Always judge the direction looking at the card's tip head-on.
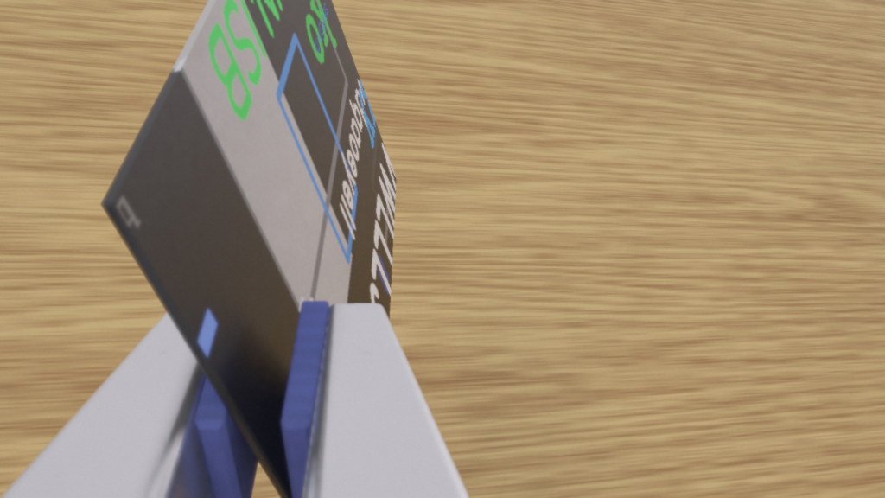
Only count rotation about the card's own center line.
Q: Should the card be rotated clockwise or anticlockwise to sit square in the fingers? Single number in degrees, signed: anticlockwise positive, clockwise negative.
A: 16

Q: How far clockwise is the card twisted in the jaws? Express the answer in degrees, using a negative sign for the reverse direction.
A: 16
